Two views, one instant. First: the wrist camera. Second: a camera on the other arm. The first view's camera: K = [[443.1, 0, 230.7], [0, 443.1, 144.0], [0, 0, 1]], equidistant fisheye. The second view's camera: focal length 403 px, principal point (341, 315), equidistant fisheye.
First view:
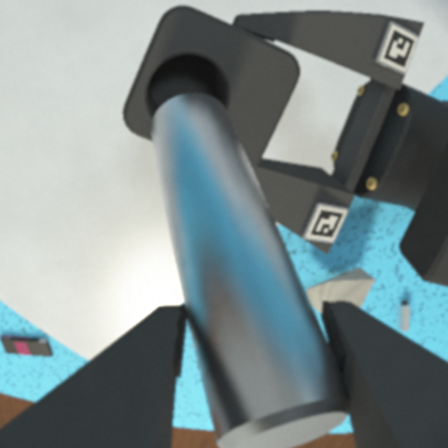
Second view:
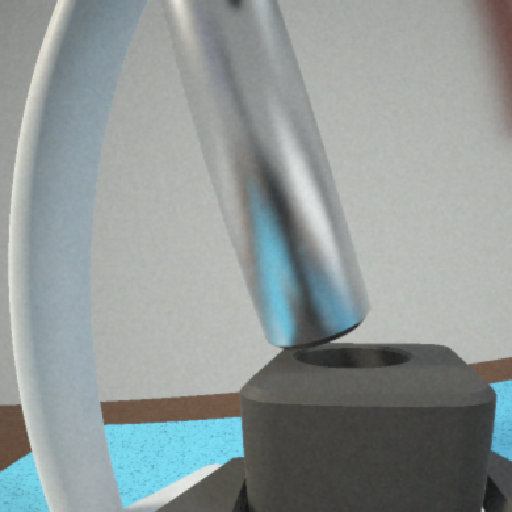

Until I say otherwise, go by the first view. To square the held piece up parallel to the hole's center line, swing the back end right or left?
Left
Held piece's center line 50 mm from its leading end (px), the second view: (249, 104)
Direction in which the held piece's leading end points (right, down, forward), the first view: [-0.24, -0.59, 0.77]
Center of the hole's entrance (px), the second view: (352, 354)
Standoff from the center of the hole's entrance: 0.65 cm
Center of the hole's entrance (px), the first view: (187, 95)
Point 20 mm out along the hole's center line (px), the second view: (353, 266)
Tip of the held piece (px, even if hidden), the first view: (189, 124)
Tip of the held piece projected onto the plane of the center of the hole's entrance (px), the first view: (188, 119)
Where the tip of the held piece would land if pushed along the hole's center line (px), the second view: (320, 357)
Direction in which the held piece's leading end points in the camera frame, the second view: [0.28, 0.91, 0.31]
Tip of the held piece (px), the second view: (320, 327)

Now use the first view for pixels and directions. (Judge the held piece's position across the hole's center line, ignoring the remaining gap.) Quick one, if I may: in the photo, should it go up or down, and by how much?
Up, 7.8 mm

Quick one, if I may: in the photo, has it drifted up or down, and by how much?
Down, 7.8 mm

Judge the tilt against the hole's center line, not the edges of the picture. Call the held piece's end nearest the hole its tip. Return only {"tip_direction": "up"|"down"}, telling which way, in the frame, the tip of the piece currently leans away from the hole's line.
{"tip_direction": "up"}

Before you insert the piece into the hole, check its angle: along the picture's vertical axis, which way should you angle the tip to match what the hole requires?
Down
